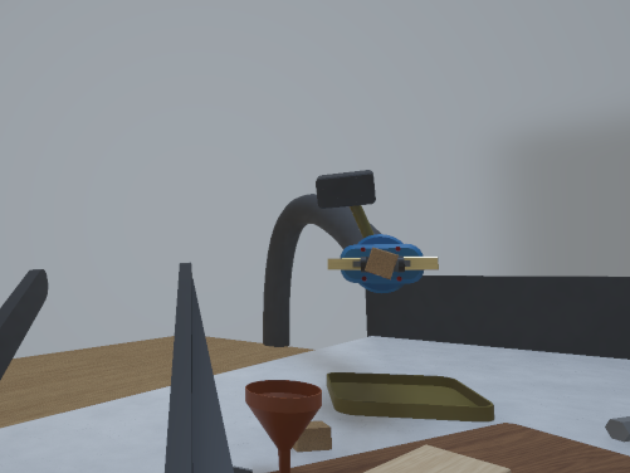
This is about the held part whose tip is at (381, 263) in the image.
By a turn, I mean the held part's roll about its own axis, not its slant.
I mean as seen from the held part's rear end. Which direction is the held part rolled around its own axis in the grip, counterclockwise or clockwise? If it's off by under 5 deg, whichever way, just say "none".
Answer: counterclockwise
